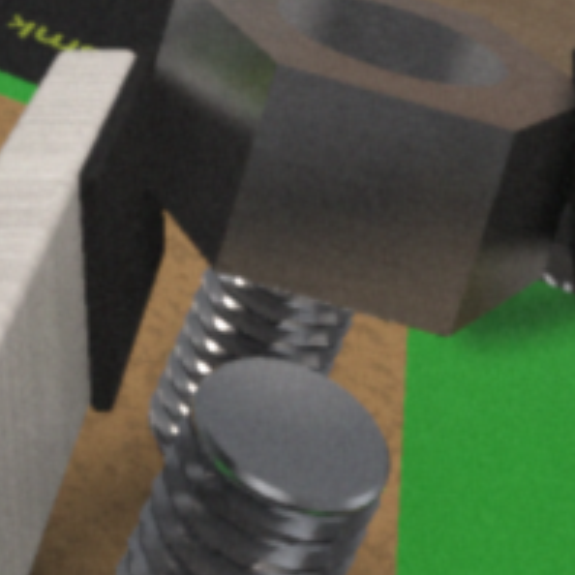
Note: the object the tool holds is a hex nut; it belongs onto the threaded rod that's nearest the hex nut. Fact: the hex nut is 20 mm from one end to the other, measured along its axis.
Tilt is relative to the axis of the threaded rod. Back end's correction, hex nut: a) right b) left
a

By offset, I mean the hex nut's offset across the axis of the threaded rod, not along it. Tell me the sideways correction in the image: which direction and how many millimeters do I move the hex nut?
Right, 4.8 mm

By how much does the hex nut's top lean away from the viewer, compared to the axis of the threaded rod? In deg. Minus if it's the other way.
6

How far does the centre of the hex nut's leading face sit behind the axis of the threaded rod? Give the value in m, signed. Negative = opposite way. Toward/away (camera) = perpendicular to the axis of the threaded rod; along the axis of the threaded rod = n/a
-0.0051
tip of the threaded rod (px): [295, 425]
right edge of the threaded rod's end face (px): [385, 469]
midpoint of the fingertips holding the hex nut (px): [366, 149]
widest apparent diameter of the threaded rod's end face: 200 px
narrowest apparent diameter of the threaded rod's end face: 122 px
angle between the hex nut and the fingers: 96 degrees
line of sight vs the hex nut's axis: 68 degrees
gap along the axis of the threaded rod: 0.0266 m
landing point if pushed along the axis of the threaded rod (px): [243, 432]
